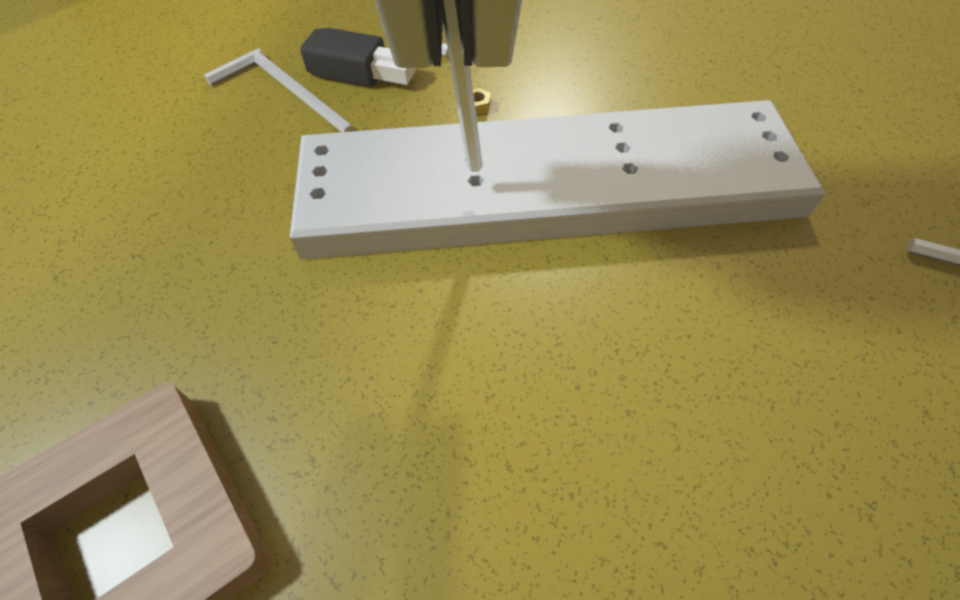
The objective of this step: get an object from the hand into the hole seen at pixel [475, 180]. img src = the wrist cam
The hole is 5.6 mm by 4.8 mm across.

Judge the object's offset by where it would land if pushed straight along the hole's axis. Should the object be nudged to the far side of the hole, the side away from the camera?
Yes
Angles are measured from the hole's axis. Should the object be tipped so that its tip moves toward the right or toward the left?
Its tip should move toward the left.
